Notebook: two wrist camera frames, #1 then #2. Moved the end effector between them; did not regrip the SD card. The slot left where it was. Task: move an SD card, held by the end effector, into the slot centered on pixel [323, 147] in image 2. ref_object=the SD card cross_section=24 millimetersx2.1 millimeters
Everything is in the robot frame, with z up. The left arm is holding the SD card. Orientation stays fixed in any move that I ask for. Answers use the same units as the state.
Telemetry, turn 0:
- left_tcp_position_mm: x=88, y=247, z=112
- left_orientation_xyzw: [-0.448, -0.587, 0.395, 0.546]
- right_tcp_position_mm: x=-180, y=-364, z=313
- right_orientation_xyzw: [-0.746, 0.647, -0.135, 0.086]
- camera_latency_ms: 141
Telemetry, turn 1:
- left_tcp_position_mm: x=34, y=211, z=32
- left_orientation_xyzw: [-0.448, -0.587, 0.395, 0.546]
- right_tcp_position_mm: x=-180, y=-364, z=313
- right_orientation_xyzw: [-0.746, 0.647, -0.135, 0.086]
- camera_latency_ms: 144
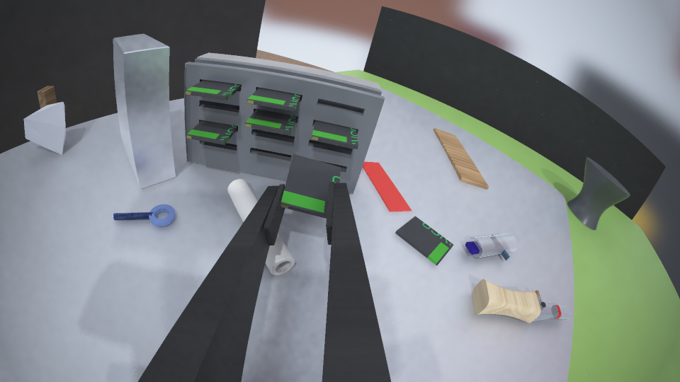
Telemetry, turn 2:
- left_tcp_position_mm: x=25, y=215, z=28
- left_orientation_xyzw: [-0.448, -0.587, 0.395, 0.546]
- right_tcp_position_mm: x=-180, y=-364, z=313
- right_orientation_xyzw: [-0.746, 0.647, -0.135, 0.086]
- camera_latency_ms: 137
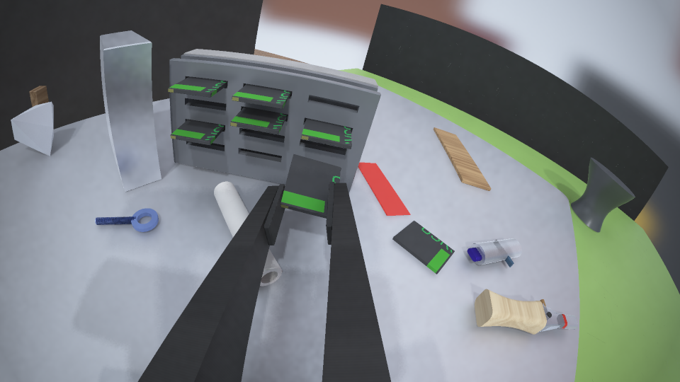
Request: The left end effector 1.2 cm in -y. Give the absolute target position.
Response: x=25, y=203, z=28
